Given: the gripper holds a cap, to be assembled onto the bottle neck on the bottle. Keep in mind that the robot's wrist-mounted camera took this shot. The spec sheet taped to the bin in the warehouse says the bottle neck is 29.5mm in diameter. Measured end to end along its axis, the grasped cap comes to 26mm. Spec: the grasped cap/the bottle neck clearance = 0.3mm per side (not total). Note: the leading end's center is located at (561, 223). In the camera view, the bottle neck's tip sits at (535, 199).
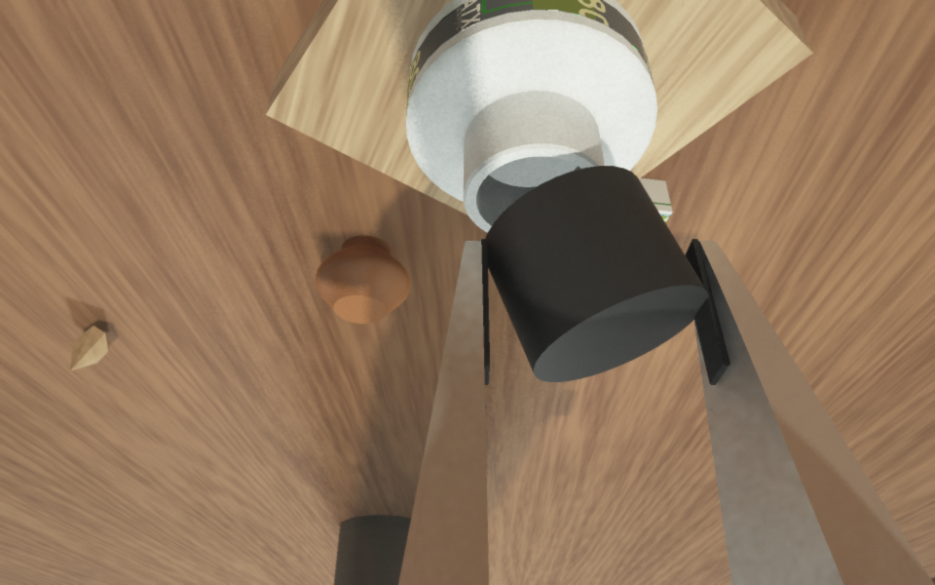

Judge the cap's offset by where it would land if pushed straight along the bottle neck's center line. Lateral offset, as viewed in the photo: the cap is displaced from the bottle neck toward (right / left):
Right
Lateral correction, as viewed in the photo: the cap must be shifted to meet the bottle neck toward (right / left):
Left
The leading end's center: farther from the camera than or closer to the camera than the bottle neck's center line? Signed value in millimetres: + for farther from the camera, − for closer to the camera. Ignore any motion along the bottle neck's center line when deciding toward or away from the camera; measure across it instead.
0
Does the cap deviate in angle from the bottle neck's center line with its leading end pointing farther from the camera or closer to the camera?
closer
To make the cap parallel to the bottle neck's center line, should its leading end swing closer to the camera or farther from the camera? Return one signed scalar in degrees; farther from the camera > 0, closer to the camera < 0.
8.9
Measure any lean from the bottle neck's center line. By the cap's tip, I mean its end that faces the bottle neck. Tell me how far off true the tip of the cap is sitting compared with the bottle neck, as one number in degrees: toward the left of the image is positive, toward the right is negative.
18.5°
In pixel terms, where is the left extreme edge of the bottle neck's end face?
(467, 207)
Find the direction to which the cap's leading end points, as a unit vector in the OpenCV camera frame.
[-0.34, -0.83, 0.45]
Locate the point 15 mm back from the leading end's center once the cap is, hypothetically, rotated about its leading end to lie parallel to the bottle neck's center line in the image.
(568, 286)
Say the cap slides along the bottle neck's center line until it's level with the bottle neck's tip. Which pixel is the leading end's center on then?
(558, 195)
